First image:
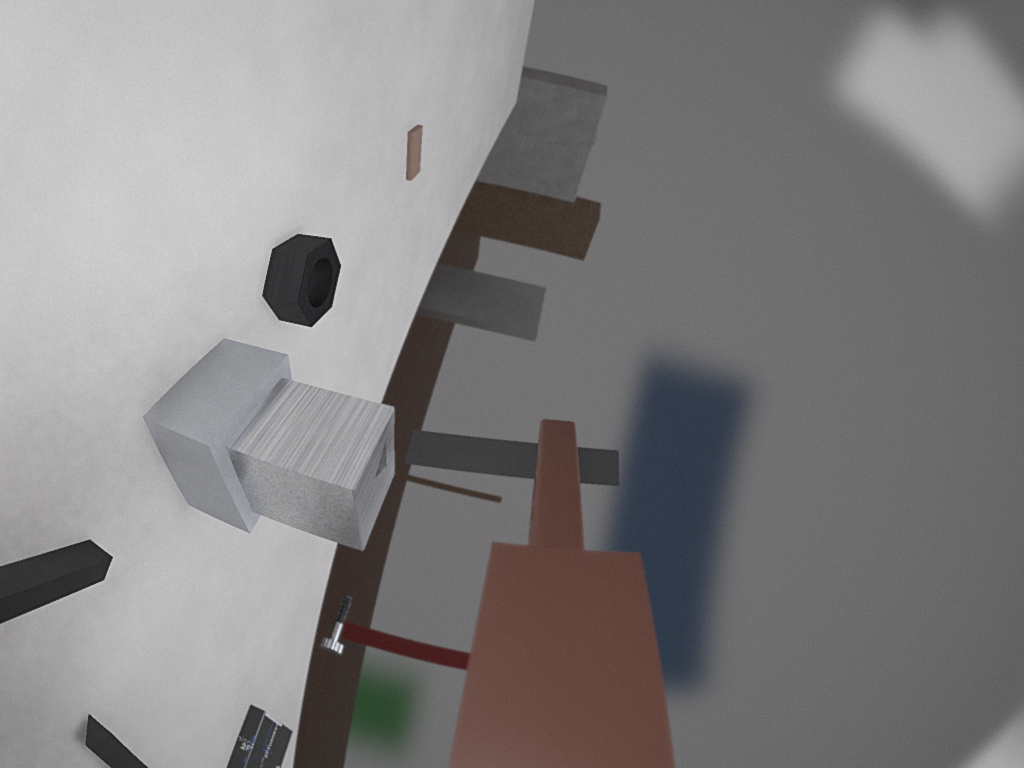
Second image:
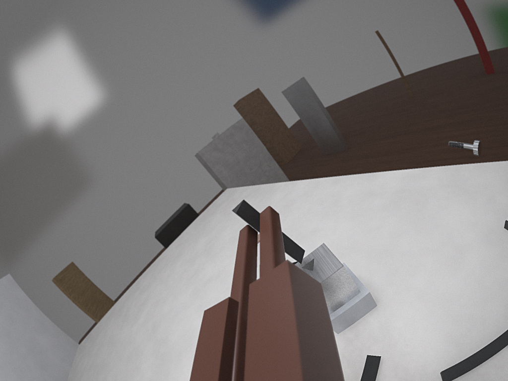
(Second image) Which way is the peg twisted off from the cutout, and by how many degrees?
Clockwise, 13°
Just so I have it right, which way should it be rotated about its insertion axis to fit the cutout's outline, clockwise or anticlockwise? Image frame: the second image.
Anticlockwise
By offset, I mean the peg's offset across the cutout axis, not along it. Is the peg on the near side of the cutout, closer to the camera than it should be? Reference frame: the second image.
No
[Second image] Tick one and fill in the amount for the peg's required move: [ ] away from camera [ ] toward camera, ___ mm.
Toward camera, 4.9 mm
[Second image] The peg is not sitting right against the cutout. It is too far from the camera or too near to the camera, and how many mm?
Too far from the camera, by 4.9 mm.
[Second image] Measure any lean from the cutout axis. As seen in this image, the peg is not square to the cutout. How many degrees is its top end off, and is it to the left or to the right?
9 degrees, to the left
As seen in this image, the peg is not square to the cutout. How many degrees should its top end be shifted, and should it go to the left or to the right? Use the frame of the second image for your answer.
9 degrees, to the right
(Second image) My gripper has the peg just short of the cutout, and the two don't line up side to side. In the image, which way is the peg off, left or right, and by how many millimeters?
Left, 1.7 mm
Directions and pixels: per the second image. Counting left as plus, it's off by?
1.7 mm
